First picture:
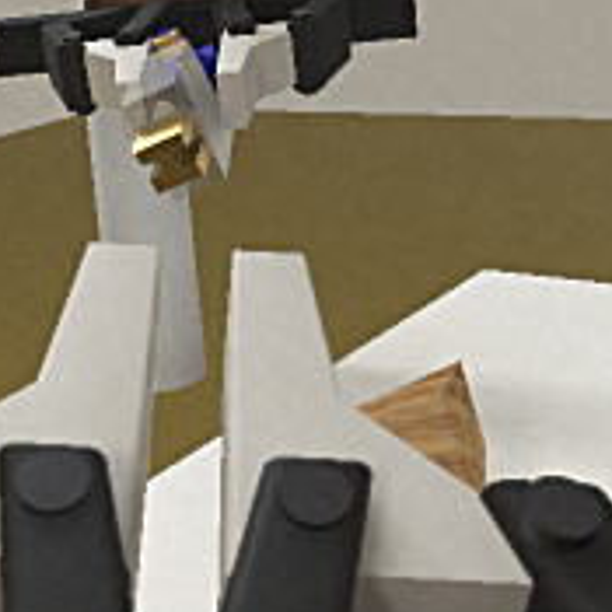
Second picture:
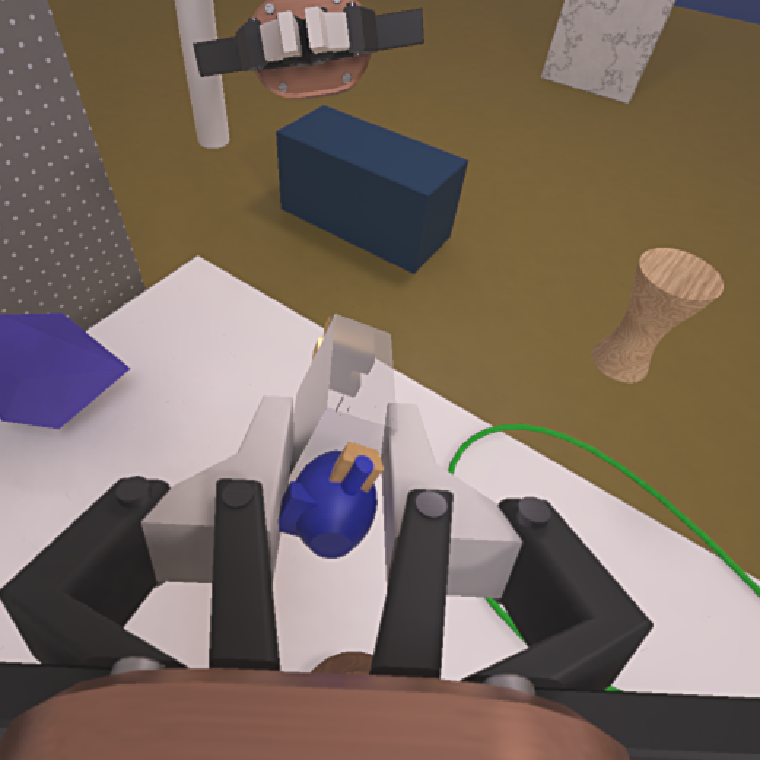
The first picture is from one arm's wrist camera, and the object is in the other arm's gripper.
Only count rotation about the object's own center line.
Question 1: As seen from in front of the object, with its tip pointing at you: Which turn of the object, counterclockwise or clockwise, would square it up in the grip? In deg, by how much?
clockwise, 20°
